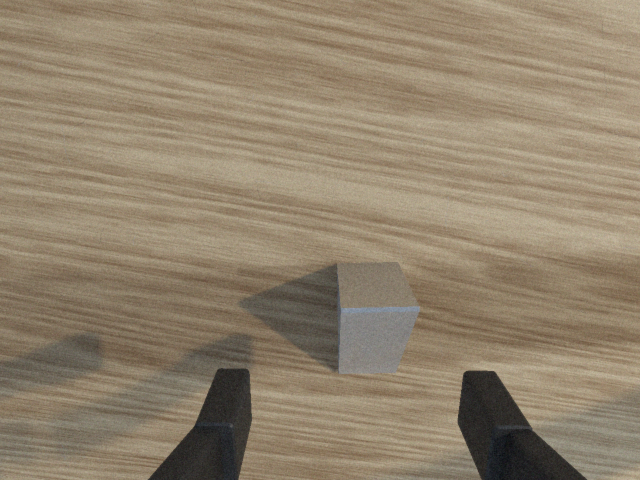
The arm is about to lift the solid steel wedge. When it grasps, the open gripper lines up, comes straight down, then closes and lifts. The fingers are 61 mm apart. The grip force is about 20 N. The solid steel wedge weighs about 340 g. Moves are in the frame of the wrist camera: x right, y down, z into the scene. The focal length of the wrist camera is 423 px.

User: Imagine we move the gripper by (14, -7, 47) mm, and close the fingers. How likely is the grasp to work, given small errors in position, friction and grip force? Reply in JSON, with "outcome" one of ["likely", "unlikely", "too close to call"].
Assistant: {"outcome": "too close to call"}

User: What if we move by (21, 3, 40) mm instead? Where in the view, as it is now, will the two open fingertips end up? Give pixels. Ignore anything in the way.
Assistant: (321, 364) and (479, 366)

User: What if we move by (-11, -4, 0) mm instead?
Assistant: (213, 383) and (422, 385)
